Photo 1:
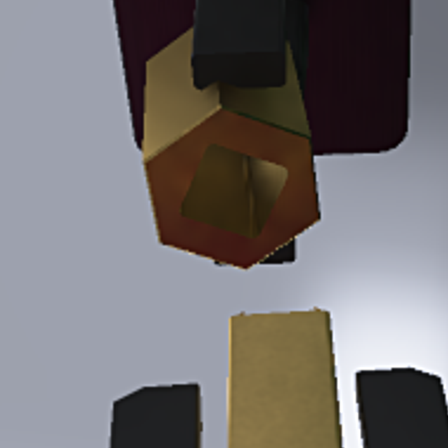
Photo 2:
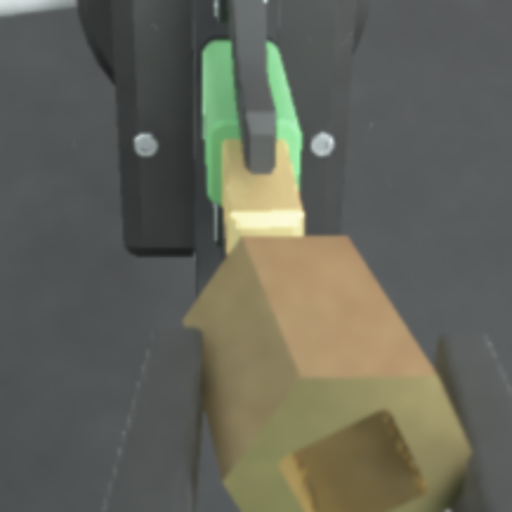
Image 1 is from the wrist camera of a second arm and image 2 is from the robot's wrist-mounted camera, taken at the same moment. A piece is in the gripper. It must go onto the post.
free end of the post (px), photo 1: (281, 339)
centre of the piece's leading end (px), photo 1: (233, 192)
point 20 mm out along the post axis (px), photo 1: (275, 214)
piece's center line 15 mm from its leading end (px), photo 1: (228, 133)
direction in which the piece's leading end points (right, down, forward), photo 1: [0.11, 0.48, -0.87]
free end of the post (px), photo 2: (266, 250)
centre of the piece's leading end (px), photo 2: (285, 318)
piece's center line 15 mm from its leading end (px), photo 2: (317, 391)
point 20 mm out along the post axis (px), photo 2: (278, 331)
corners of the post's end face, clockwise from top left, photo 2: (236, 222), (298, 222), (295, 277), (235, 278)
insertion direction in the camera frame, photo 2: [-0.05, -0.54, 0.84]
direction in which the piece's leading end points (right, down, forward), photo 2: [-0.17, -0.48, 0.86]
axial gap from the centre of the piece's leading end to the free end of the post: 2.5 cm
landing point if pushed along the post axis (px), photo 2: (269, 218)
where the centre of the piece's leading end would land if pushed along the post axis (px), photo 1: (233, 343)
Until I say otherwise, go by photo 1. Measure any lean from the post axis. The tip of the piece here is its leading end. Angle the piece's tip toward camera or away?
away
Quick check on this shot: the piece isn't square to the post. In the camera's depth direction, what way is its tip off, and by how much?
Toward the camera, 7°
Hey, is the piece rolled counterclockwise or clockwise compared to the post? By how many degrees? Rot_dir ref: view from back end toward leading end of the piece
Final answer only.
26° counterclockwise
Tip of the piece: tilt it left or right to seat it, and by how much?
Left by 3°
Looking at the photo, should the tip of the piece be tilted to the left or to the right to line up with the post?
To the left.
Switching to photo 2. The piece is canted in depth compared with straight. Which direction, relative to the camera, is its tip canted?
Away from the camera
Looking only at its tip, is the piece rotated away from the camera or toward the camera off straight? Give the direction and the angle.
Away from the camera, 2°
